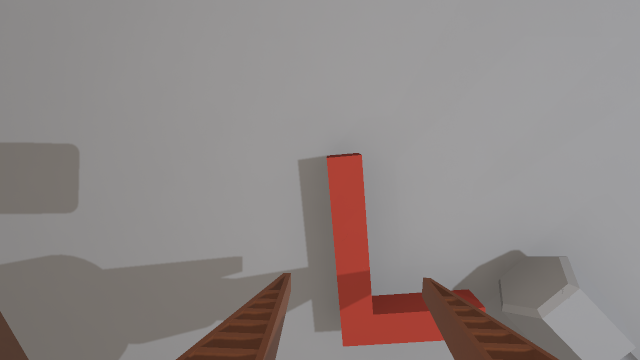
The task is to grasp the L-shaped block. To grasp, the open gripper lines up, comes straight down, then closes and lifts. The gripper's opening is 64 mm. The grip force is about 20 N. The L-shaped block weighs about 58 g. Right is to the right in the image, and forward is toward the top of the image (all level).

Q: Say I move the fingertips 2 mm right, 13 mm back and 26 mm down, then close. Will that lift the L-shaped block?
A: Yes.

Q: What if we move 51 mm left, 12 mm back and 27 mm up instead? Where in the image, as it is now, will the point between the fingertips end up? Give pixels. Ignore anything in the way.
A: (237, 339)

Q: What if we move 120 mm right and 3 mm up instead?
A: (615, 291)

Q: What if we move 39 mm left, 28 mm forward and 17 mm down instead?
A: (281, 218)

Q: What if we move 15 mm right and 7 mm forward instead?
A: (387, 271)

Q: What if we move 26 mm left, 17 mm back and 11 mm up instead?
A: (301, 329)
